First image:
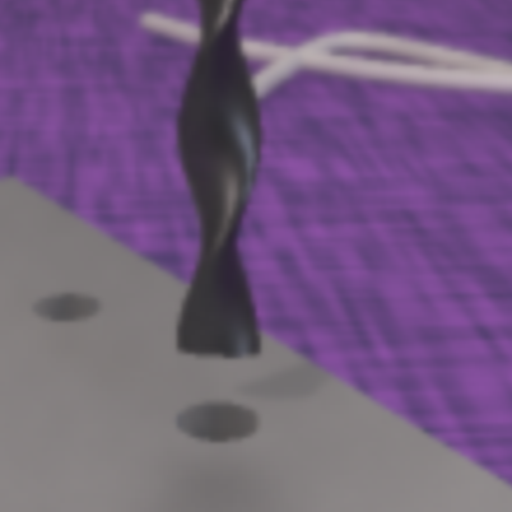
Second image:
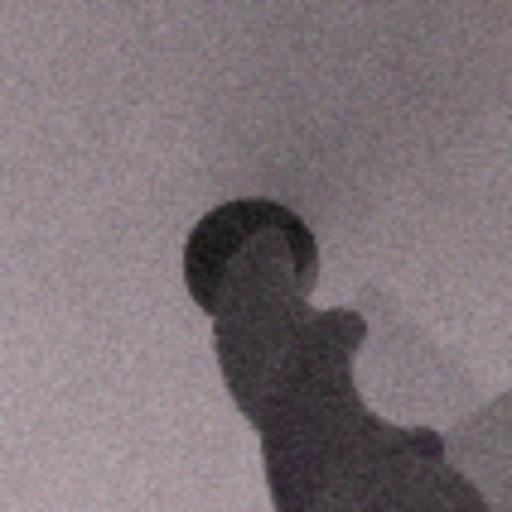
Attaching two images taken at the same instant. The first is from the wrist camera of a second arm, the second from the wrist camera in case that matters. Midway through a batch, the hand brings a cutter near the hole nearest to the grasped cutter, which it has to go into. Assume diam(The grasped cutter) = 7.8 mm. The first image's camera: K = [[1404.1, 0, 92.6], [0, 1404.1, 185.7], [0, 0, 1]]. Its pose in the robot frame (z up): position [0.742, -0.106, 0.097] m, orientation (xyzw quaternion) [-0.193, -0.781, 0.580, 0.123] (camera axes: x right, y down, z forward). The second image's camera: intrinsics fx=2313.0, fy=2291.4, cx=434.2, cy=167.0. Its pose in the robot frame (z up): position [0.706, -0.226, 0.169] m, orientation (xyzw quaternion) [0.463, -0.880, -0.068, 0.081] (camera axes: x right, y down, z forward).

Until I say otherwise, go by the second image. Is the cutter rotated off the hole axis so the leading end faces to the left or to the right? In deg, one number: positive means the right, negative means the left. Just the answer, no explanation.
-6.9

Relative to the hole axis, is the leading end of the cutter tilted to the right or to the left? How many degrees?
Left, 6.9°

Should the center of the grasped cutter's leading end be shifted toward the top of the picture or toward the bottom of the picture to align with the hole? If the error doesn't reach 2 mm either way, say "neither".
neither

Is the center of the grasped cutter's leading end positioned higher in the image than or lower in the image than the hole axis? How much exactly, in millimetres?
0.0 mm
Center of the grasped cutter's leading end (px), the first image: [217, 351]
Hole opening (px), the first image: [218, 421]
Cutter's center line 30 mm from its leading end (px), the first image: [219, 26]
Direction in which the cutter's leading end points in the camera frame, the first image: [0.01, 0.98, 0.18]
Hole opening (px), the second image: [251, 264]
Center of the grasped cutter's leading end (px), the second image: [263, 291]
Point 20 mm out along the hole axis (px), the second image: [252, 357]
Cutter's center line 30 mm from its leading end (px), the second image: [352, 462]
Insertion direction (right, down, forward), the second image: [-0.08, -0.19, 0.98]
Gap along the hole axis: 6.8 mm
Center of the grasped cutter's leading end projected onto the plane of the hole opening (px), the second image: [263, 263]
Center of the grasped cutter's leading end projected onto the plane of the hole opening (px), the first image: [218, 418]
